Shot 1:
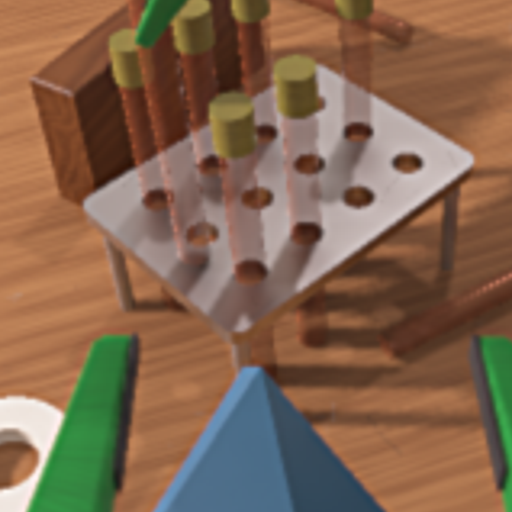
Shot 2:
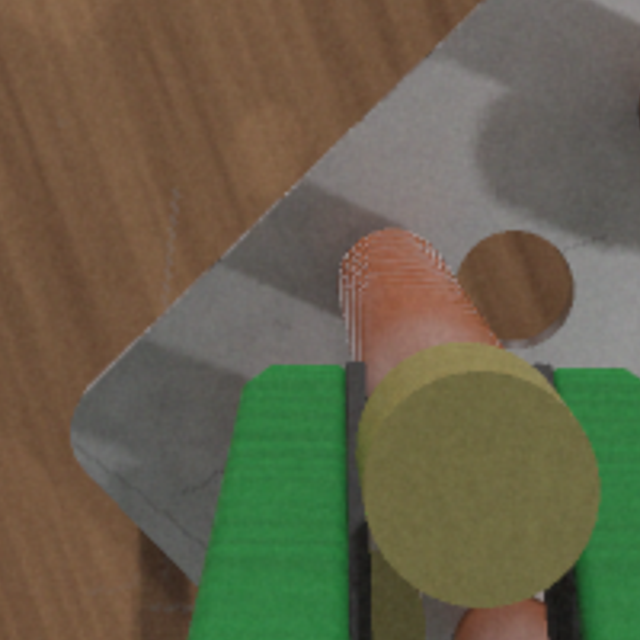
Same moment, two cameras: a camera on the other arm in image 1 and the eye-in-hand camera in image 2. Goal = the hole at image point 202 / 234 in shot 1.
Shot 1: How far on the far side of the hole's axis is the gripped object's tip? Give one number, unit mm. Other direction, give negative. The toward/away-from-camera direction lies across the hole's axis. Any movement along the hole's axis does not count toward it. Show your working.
Tip at [195, 255], hole at [202, 234]
Gap along the axis ≈ 1.7 mm
Pushed straight in, it lands at [196, 259]
Its miss has a component of 24.1 px to the near side
Scale that way ≈ 2.62 px/mm
Offset = 24.1 / 2.62 = 9.2 mm
Answer: -9.2
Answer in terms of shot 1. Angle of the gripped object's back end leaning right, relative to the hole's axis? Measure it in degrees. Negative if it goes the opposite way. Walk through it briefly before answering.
Tip at [195, 255]
50 mm back along its center line: [167, 105]
If it were straight, that would be at [171, 106]
The difference has a component of 3.8 px left
At about 4.25 px/mm, that's 3.8 / 4.25 = 0.9 mm
Its back end leans asin(0.9 / 50) = 1° that way, so its tip points right
Answer: -1
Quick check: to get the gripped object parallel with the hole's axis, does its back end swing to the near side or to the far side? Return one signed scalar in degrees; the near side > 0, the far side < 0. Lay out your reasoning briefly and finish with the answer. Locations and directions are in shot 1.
If it were straight, the gripped object would be seen about 45° from end-on
It's seen about 46° from end-on
Its back end leans 46 - 45 = 1° to the far side, so its tip points to the near side
Answer: +1
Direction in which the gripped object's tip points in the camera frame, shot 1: [0.13, 0.73, 0.67]
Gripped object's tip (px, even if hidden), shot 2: [392, 283]
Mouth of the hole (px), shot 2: [514, 289]
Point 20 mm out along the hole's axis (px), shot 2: [534, 321]
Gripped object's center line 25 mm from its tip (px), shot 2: [406, 315]
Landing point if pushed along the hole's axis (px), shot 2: [391, 280]
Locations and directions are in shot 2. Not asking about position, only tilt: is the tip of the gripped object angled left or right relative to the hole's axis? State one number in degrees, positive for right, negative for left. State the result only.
-1
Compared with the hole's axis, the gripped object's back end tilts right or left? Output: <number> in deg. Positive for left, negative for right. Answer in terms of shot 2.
-1
